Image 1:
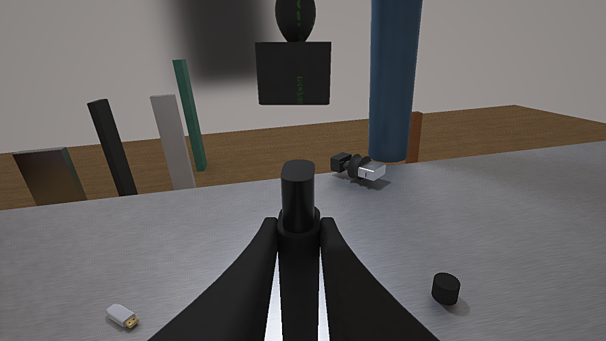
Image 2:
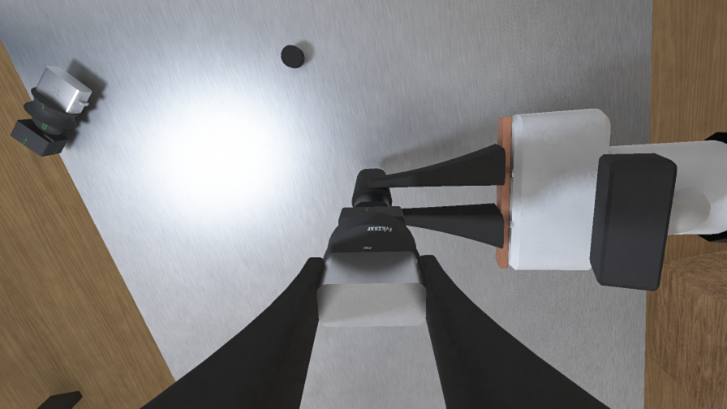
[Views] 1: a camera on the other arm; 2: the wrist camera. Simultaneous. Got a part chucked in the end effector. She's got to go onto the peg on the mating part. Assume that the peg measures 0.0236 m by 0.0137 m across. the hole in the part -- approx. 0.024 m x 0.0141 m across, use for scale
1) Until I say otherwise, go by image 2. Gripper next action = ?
It's lined up and straight, so push it straight on.
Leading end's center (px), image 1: x=297, y=97
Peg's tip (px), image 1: x=298, y=169
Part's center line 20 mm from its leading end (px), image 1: x=296, y=39
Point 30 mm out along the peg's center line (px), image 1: x=297, y=96
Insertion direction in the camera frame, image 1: [0.01, 0.92, 0.40]
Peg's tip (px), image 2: x=371, y=211
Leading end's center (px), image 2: x=371, y=226
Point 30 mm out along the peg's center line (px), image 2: x=371, y=226
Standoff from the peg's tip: 30 mm
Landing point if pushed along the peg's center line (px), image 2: x=371, y=211
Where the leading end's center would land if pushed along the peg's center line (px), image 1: x=298, y=169
